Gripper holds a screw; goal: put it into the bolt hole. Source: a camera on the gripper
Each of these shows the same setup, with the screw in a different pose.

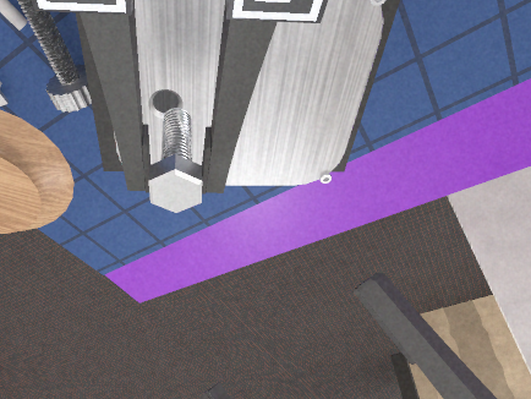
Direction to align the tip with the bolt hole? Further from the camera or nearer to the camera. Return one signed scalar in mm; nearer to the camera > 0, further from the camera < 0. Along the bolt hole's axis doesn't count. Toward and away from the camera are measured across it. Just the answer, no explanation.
-10
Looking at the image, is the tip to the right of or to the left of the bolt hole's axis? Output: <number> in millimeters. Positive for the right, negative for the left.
4

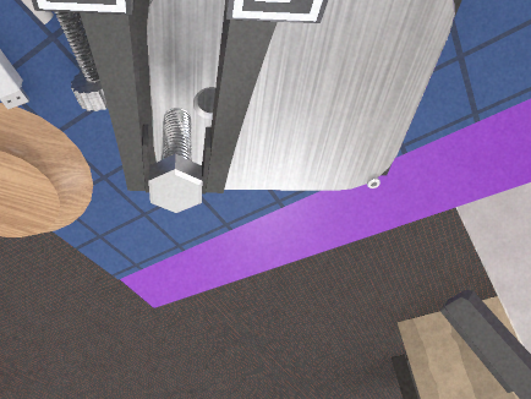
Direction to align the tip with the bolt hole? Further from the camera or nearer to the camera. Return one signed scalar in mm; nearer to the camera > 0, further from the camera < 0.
-2
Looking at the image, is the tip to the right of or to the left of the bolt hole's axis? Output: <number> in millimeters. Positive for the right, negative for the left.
-12

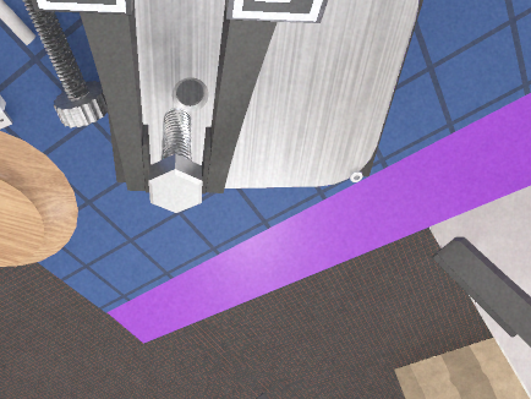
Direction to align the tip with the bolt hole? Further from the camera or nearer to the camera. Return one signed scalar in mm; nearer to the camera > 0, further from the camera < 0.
1
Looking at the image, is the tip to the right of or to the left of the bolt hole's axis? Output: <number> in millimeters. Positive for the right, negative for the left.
-5

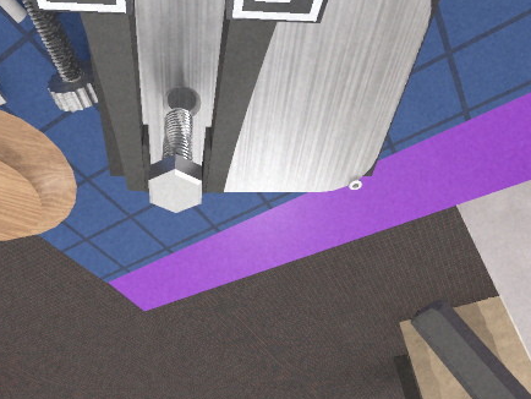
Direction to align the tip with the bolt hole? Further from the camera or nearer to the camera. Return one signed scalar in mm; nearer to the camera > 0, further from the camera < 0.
3
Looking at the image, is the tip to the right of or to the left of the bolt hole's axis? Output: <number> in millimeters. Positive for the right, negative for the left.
-1

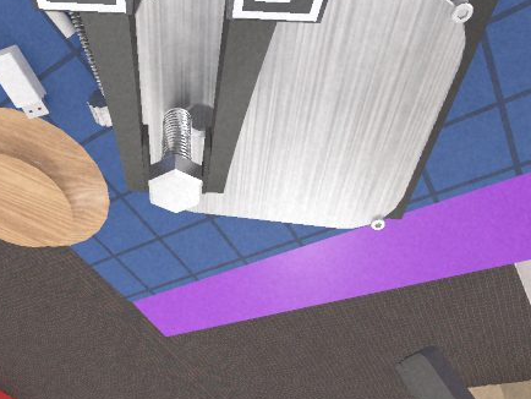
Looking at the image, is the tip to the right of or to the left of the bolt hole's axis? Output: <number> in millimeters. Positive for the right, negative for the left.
-8
